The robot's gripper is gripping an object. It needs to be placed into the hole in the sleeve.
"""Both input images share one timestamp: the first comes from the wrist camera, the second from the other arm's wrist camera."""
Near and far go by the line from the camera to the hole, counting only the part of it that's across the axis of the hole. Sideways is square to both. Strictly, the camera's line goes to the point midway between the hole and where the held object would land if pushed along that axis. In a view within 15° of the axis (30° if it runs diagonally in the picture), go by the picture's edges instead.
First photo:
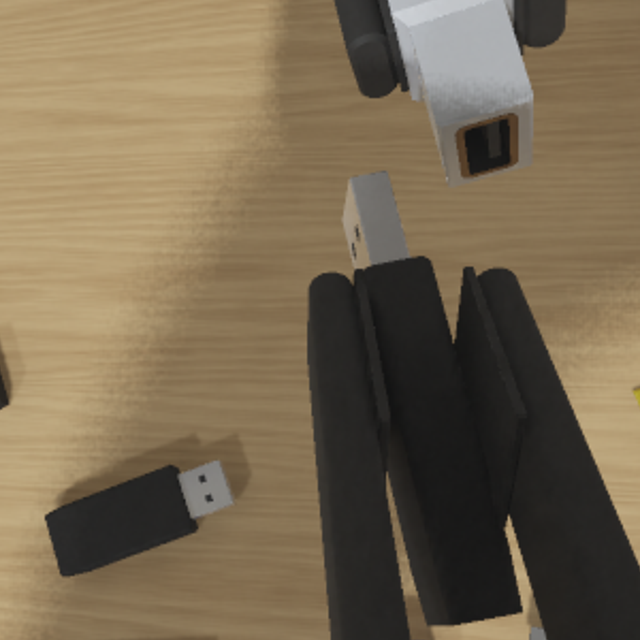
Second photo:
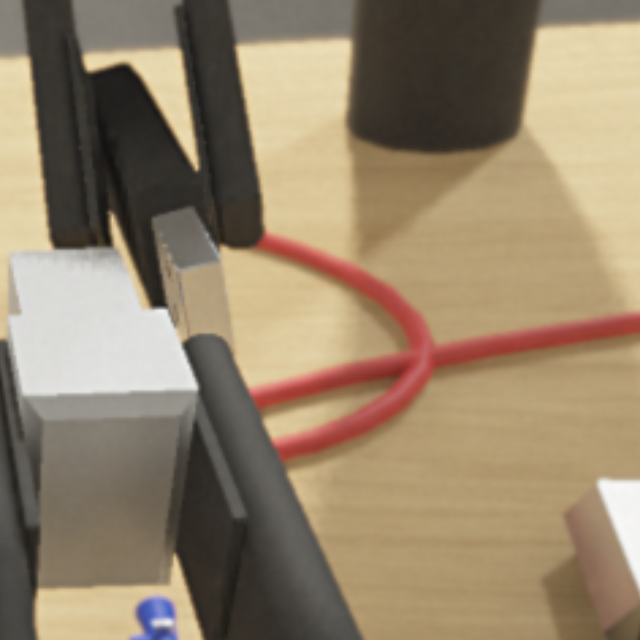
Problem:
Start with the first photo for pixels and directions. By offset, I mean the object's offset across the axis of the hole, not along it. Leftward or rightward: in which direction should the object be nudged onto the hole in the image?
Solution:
Rightward

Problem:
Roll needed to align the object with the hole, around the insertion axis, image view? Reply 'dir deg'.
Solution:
ccw 14

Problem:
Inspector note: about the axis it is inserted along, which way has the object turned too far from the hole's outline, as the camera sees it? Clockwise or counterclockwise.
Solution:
clockwise

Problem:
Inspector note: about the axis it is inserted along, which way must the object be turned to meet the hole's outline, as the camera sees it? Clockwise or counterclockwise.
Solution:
counterclockwise
